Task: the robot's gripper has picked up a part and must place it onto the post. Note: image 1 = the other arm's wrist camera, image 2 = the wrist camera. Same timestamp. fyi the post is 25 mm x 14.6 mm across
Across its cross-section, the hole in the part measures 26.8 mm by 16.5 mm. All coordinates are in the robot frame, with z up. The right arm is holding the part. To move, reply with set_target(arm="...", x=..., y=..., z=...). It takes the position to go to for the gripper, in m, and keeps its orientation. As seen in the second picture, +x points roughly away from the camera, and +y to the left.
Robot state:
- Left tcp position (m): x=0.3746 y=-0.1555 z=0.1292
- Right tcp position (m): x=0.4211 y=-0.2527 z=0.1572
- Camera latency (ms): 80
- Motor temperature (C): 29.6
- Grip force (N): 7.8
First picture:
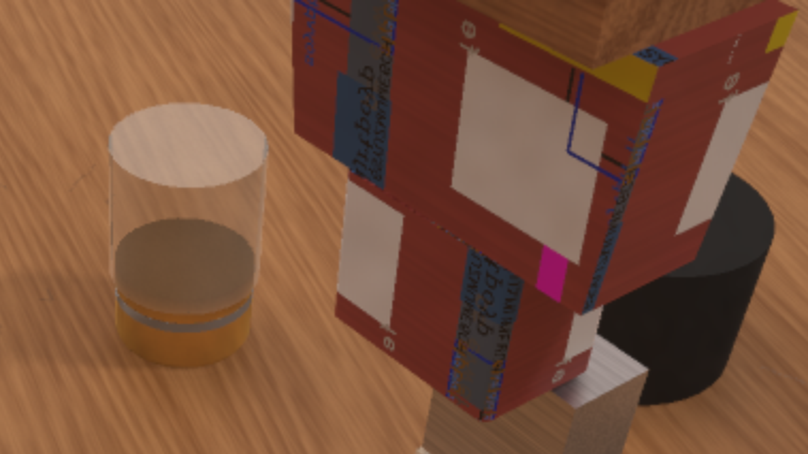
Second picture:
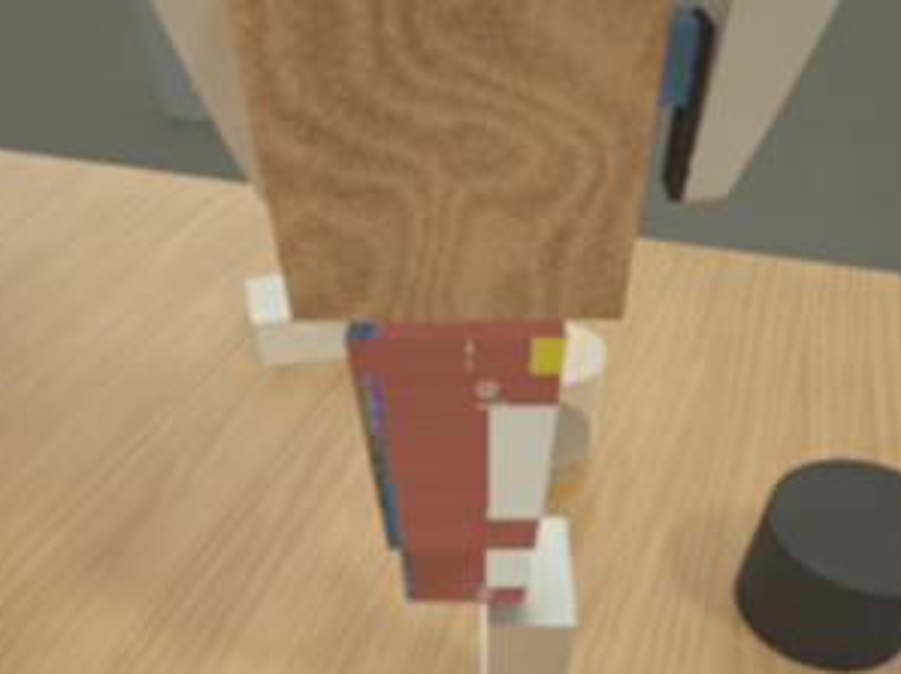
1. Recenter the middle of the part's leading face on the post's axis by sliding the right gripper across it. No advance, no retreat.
set_target(arm="right", x=0.4137, y=-0.2631, z=0.1572)
